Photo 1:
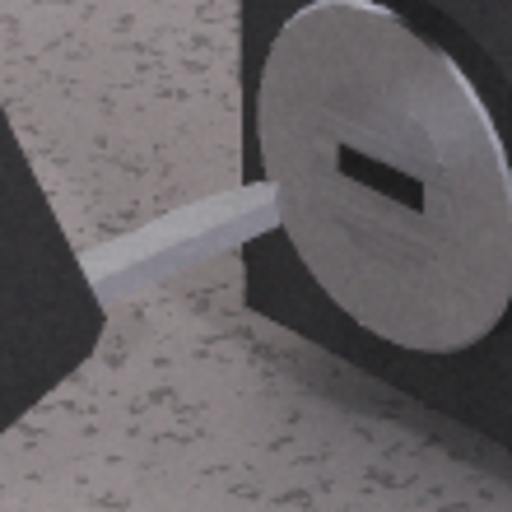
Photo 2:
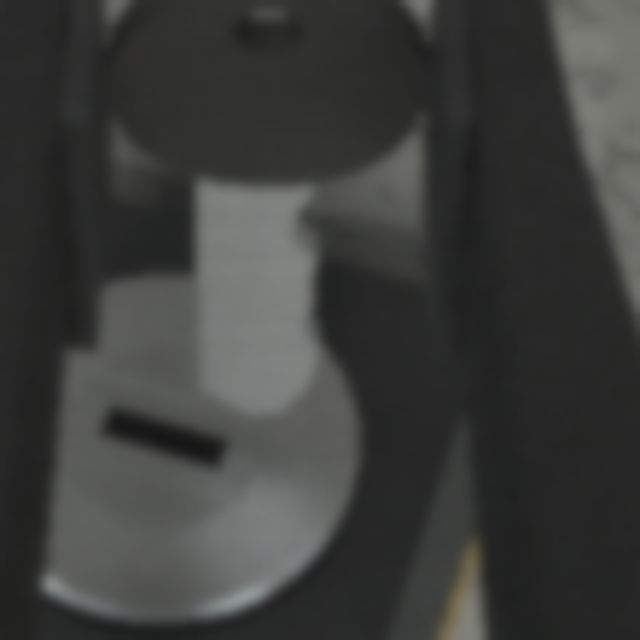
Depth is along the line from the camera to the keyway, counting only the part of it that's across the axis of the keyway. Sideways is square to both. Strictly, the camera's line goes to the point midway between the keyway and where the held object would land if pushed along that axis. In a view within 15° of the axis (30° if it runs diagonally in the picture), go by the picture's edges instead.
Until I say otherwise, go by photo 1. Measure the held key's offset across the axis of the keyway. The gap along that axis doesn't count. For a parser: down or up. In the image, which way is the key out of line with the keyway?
up
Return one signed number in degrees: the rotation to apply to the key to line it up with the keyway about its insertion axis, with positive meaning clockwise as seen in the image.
18
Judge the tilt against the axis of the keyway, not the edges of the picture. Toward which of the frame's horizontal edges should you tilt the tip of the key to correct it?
Toward the bottom edge
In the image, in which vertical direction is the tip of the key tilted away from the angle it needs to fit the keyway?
Up
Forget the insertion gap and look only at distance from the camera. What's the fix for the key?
Move it toward the camera.
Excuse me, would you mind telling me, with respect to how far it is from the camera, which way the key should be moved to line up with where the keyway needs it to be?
Nearer the camera
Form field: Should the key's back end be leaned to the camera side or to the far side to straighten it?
The back end should be leaned 2° to the camera side.
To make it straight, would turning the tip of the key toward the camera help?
No
